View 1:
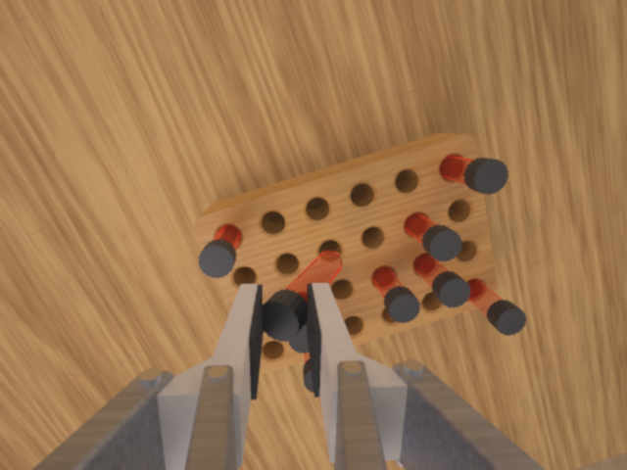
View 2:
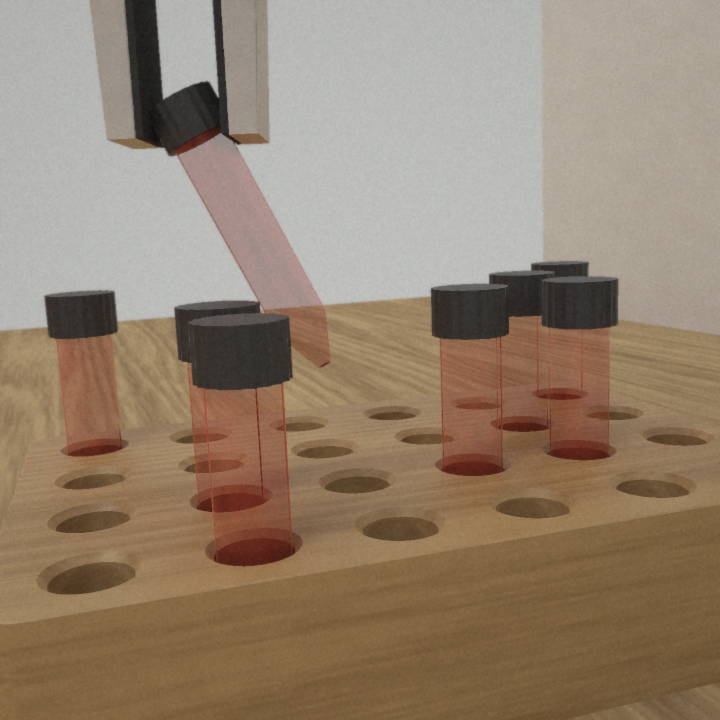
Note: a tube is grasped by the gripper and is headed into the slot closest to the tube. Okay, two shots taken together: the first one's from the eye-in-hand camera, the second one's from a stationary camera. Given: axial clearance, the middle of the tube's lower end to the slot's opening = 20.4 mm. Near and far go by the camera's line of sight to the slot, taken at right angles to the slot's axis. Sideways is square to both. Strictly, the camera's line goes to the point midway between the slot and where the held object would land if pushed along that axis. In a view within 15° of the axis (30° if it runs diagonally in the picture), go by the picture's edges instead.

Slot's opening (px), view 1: (330, 251)
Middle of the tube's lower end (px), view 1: (336, 254)
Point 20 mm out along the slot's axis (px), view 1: (335, 263)
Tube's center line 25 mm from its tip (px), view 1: (321, 272)
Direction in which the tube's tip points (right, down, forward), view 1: [0.36, -0.29, 0.89]
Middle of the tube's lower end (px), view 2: (324, 364)
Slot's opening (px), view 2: (324, 448)
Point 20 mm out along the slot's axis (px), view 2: (320, 370)
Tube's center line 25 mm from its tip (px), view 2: (276, 277)
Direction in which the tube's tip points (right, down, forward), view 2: [0.47, 0.86, 0.18]
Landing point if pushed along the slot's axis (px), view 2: (328, 442)
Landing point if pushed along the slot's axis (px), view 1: (332, 243)

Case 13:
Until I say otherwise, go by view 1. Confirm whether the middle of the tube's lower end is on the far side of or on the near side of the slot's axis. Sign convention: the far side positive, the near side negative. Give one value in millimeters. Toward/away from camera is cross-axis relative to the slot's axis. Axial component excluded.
-5

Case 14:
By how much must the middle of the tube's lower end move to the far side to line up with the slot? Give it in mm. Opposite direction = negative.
5

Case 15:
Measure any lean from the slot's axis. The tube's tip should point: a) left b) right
a

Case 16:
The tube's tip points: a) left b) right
b

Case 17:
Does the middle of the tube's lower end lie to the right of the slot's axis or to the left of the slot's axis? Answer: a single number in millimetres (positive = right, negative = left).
3

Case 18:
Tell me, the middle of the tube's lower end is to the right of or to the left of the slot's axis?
Right

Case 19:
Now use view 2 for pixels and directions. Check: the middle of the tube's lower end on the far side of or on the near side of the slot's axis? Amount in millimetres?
Far side, 5 mm
